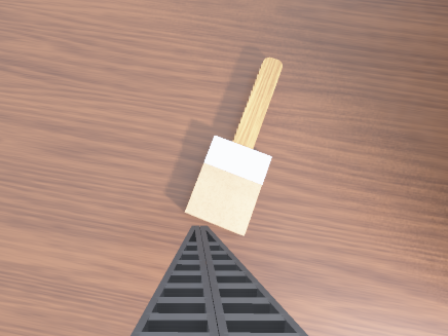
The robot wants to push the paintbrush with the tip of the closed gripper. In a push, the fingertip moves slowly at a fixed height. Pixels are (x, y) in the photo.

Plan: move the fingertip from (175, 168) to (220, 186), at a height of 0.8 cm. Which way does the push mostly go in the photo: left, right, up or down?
right

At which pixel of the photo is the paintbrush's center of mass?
(238, 155)

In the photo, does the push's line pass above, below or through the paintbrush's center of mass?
Below it

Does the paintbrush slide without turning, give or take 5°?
No.
